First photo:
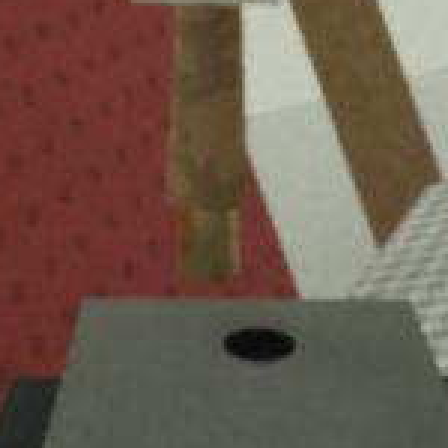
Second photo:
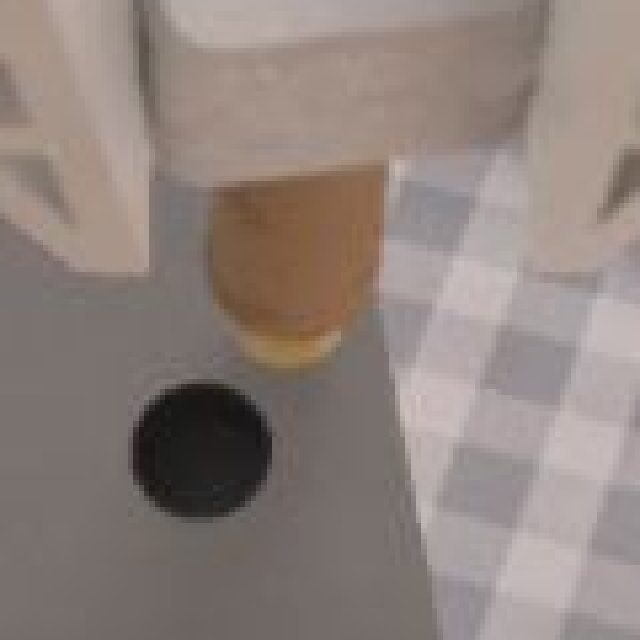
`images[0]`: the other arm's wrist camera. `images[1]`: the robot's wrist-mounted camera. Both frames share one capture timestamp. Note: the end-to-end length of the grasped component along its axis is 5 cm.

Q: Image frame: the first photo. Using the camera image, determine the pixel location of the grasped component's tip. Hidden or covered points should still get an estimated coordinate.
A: (206, 272)
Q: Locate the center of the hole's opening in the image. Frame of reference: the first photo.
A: (259, 344)
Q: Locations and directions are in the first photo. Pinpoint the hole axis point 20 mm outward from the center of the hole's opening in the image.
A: (259, 157)
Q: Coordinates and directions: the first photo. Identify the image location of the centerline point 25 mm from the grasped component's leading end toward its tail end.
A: (208, 44)
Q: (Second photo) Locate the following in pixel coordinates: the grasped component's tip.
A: (285, 305)
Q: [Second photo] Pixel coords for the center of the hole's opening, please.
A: (200, 450)
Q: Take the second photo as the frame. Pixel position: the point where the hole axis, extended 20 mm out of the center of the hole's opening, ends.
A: (179, 339)
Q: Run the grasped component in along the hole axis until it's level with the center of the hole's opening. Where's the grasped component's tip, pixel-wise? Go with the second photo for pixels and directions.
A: (287, 336)
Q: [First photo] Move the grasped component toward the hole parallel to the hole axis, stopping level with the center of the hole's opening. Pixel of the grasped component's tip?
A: (206, 318)
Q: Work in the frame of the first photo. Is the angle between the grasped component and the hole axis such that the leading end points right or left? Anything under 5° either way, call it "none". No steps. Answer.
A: none
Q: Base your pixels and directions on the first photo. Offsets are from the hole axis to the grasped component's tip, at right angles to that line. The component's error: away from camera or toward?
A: Away from the camera.
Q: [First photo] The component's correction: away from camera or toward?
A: Toward the camera.
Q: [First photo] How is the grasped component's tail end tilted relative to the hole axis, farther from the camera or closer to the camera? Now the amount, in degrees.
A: farther, 3.8°
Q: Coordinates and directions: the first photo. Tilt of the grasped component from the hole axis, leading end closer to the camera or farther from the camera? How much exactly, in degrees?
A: closer, 3.8°
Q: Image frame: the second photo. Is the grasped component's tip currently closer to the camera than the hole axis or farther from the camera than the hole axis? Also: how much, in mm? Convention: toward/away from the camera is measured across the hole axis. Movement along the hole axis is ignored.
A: farther, 5.7 mm
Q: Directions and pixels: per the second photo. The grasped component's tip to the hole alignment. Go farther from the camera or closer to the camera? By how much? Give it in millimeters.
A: closer, 5.7 mm
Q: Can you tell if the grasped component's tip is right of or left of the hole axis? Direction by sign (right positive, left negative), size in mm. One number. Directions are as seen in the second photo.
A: +5.5
